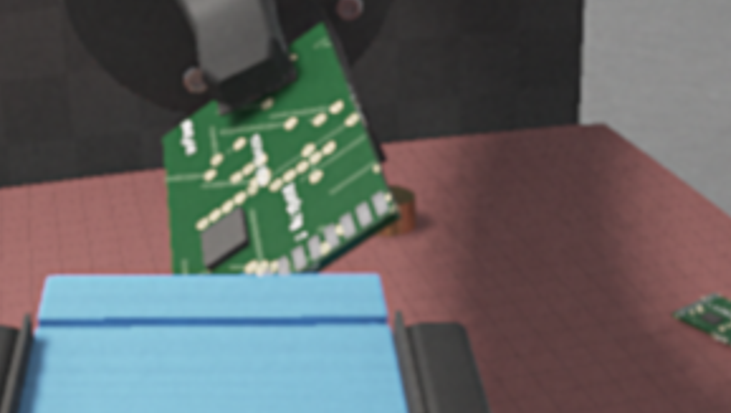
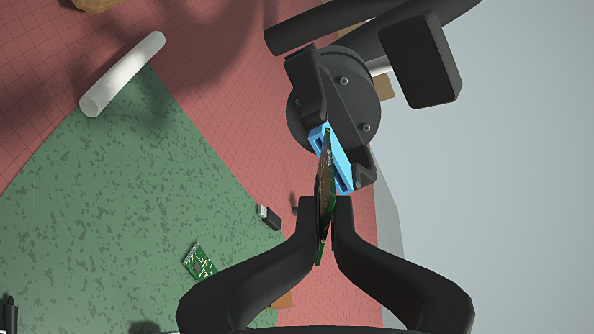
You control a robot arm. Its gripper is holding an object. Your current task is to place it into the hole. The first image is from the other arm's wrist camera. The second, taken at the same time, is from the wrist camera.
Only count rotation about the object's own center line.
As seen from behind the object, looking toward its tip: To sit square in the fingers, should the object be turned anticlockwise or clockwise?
anticlockwise
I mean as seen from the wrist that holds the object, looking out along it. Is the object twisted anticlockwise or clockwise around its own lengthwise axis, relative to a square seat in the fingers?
clockwise
